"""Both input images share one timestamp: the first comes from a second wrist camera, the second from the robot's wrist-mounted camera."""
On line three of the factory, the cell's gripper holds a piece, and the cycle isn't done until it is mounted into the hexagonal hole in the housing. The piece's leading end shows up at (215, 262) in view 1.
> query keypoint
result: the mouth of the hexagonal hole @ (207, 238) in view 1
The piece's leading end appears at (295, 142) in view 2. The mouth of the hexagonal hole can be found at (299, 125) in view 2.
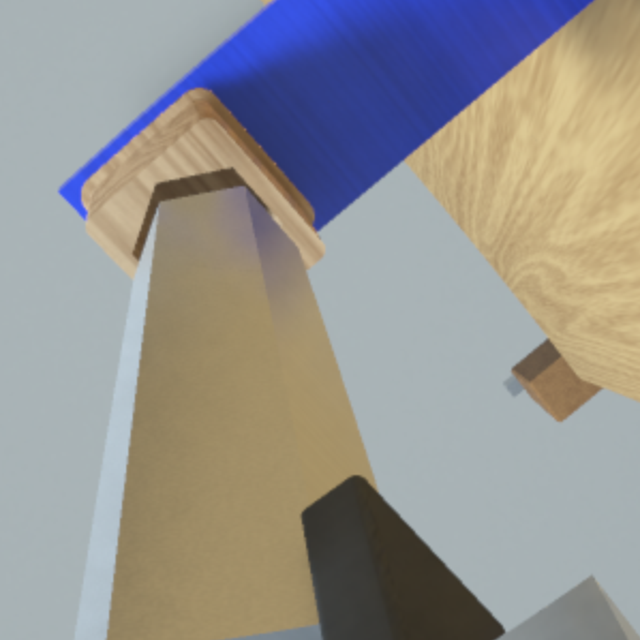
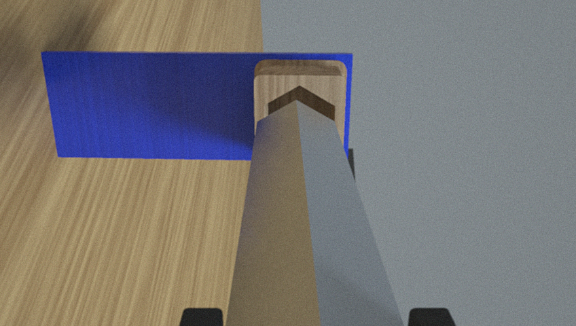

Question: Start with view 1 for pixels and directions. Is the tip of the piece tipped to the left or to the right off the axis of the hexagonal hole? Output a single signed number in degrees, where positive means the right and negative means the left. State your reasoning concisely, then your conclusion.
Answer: Tip at (215, 262)
50 mm back along its center line: (225, 405)
If it were straight, that would be at (252, 404)
The difference has a component of 26.0 px to the left
At about 8.65 px/mm, that's 26.0 / 8.65 = 3.0 mm
Its back end leans asin(3.0 / 50) = 3° that way, so its tip points to the right
Answer: +3

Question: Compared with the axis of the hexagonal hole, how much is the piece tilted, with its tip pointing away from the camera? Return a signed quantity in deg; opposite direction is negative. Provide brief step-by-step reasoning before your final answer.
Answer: If it were straight, the piece would be seen about 20° from end-on
It's seen about 19° from end-on
Its back end leans 20 - 19 = 1° nearer to the camera, so its tip points further from the camera
Answer: +1

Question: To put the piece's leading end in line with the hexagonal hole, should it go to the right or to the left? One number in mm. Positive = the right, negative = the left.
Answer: -0.4
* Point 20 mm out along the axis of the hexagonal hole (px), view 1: (216, 275)
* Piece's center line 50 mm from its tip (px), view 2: (301, 219)
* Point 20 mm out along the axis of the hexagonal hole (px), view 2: (298, 142)
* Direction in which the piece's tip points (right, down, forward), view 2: [0.00, -0.37, 0.93]
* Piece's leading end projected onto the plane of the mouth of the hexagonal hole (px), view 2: (296, 127)
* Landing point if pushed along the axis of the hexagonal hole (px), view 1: (207, 232)
